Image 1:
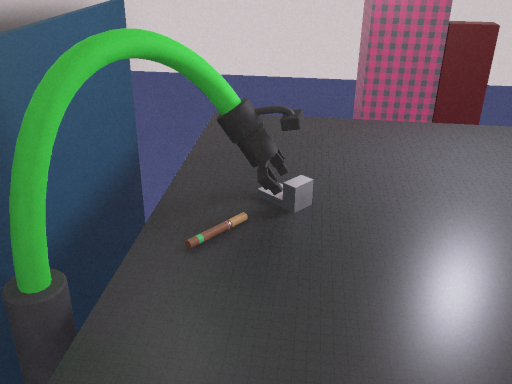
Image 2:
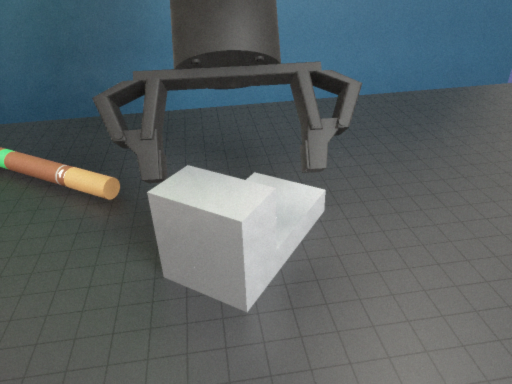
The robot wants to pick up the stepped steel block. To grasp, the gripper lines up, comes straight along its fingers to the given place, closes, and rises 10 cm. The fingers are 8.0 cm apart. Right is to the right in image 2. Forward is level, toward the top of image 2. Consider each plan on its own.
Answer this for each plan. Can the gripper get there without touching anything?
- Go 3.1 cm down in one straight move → No
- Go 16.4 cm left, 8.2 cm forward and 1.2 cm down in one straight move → Yes
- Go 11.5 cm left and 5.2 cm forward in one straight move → Yes
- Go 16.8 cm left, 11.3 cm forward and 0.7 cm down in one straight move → Yes
